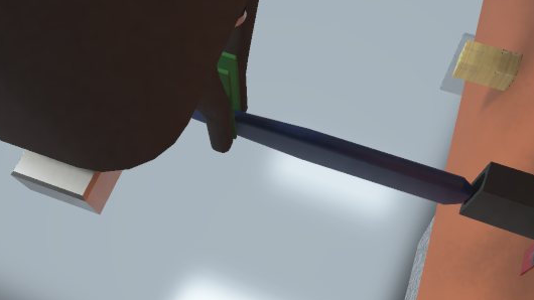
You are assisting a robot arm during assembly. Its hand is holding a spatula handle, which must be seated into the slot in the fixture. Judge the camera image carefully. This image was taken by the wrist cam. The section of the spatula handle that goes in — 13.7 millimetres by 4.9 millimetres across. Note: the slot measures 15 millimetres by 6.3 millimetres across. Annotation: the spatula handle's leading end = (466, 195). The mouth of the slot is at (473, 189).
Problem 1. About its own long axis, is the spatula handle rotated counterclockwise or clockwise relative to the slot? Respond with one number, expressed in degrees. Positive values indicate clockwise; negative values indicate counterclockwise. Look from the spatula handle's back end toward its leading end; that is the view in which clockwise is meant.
0

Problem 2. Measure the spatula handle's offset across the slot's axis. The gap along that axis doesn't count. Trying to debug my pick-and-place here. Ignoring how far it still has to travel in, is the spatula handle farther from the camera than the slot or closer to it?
Closer

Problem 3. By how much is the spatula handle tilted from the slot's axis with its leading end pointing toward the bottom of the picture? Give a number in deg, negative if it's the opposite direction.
-1

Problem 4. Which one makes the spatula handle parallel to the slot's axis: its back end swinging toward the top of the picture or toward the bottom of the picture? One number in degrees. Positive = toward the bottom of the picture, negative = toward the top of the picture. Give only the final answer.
-1

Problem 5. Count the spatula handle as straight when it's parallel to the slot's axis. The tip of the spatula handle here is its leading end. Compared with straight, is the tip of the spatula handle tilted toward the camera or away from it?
The tip is tilted 7° away from the camera.

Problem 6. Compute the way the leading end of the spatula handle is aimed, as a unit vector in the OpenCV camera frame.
[0.94, 0.32, -0.08]

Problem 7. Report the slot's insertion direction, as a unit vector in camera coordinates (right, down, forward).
[0.92, 0.35, -0.19]

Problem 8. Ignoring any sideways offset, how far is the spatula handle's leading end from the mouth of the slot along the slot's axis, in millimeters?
1.9 mm

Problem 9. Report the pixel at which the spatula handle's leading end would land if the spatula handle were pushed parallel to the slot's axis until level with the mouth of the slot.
(473, 197)

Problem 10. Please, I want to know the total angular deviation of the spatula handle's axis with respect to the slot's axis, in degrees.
7
